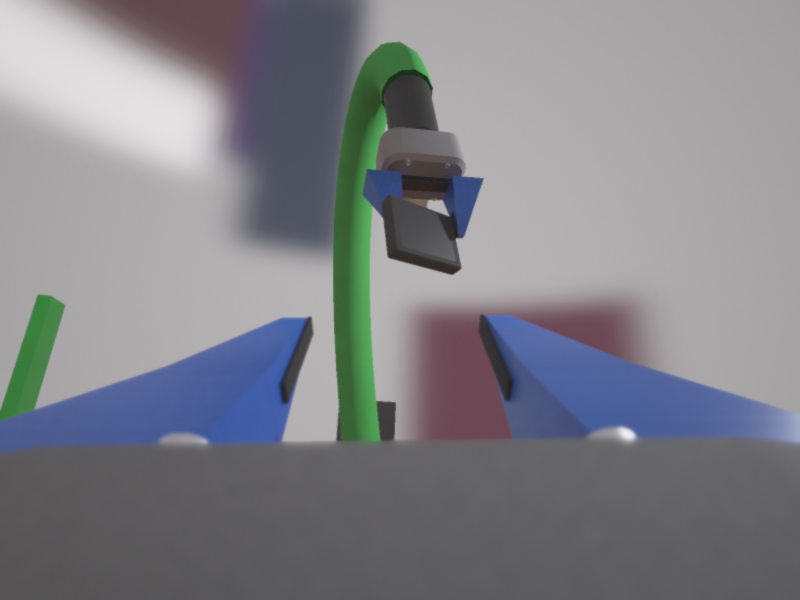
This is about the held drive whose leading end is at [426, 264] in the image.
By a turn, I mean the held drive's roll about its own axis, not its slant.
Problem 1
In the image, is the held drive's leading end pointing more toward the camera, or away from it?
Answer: Toward

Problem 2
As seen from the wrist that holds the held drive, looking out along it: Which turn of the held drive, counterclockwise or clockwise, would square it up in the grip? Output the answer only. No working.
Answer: Clockwise
